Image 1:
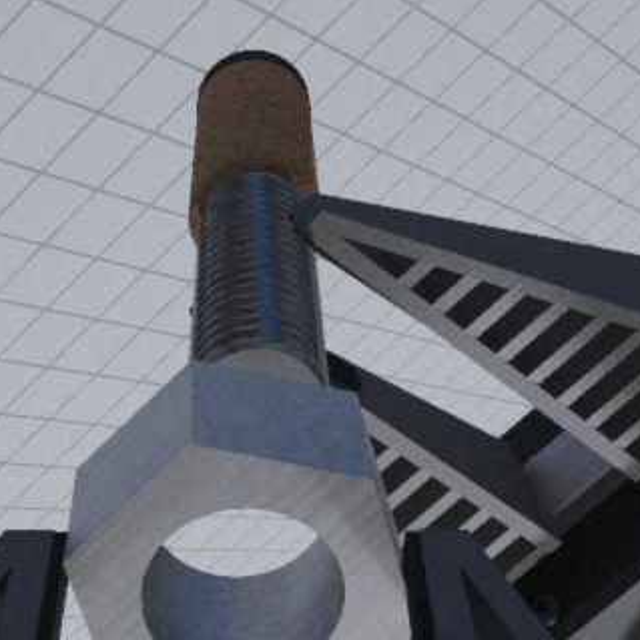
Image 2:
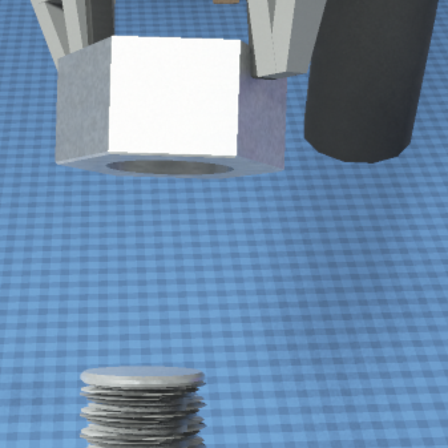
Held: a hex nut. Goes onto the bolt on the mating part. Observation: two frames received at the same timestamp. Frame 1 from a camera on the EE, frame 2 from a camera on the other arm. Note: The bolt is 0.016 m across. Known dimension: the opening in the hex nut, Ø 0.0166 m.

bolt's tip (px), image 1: (258, 408)
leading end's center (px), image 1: (238, 498)
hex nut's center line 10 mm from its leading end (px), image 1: (242, 568)
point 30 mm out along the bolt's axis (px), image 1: (261, 591)
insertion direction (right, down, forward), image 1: [-0.02, -0.31, 0.95]
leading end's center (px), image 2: (169, 167)
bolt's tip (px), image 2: (142, 371)
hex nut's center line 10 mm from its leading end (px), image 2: (172, 90)
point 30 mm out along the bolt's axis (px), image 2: (143, 126)
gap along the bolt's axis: 25.7 mm
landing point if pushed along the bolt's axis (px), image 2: (169, 366)
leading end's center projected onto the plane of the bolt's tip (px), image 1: (239, 354)
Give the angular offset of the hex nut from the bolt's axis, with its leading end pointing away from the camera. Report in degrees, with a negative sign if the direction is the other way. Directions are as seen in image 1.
0.7
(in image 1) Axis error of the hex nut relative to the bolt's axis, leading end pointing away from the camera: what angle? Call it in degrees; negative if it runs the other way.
0.7
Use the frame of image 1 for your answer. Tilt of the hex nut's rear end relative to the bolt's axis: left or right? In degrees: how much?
right, 1.7 deg
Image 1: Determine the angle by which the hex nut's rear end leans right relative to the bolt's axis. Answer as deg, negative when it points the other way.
1.7
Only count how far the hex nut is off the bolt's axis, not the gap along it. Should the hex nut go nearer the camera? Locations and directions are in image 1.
No
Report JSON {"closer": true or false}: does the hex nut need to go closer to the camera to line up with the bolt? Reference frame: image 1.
{"closer": false}
